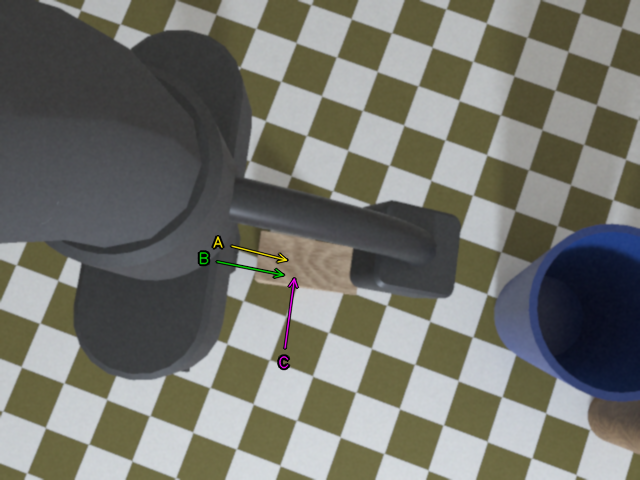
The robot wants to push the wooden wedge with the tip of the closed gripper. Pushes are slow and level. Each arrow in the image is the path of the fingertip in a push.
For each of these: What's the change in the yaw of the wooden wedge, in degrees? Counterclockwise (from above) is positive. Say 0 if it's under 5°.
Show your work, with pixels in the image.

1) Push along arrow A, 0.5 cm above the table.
Center of mass: [297, 262]
Path: [231, 246] to [286, 260]
The line of the push goes through the center of mass.
That leaves almost no lever to turn it.
Answer: 0
